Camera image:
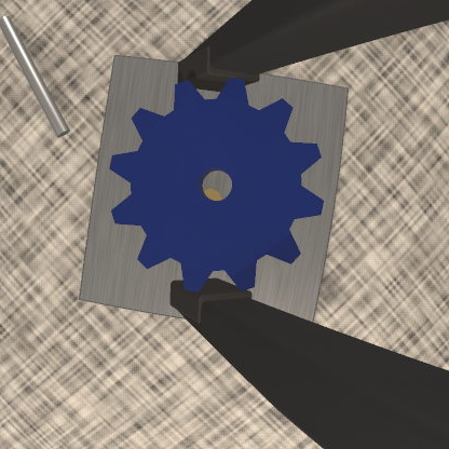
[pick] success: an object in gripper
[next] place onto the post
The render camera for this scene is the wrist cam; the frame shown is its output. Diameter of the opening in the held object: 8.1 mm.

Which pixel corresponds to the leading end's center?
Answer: (217, 185)
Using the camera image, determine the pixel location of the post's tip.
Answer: (210, 199)
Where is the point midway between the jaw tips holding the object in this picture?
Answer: (199, 184)
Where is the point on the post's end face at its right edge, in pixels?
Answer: (221, 199)
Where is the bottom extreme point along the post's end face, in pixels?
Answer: (210, 210)
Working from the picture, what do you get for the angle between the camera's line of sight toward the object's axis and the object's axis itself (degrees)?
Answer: 2.9°
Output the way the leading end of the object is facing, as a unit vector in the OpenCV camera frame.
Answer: [0.19, 0.03, 0.98]
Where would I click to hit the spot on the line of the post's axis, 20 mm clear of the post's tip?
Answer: (210, 202)
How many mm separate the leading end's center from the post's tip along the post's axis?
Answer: Unclear when looking along the axis: roughly 16 to 32 mm. A look from the side would help.
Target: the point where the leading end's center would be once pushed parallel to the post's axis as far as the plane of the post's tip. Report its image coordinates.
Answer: (216, 185)
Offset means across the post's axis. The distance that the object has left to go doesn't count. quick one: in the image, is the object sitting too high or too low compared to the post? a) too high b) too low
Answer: a
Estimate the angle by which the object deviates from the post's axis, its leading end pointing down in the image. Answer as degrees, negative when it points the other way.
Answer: 1.6
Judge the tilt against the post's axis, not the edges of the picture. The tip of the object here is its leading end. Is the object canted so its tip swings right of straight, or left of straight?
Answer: Right
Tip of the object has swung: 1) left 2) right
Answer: 2
